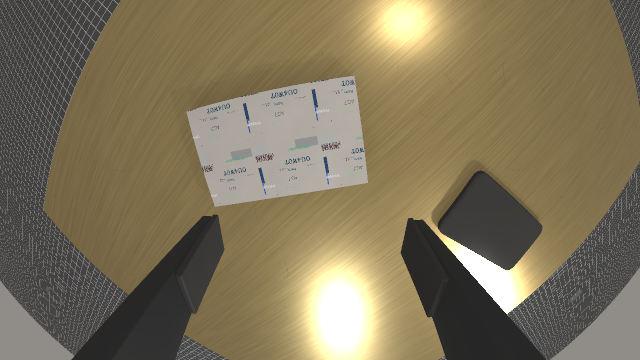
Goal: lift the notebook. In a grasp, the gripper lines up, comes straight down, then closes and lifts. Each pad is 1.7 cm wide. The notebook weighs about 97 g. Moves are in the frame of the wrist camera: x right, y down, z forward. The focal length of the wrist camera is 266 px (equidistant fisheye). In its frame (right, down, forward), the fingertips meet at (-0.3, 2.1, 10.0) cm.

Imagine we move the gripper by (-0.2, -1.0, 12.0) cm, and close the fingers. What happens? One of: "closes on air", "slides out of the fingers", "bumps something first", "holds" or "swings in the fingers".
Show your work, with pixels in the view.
Open fingertips: (271, 192) and (357, 194)
Their height above the table: 0.4 cm
Way in: a finger hits the notebook at (269, 198).
Answer: bumps something first

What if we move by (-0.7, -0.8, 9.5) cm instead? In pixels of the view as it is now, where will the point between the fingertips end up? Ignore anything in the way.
(307, 198)

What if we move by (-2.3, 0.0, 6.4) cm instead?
(278, 214)

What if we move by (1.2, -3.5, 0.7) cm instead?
(342, 147)

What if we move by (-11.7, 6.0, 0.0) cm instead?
(107, 324)
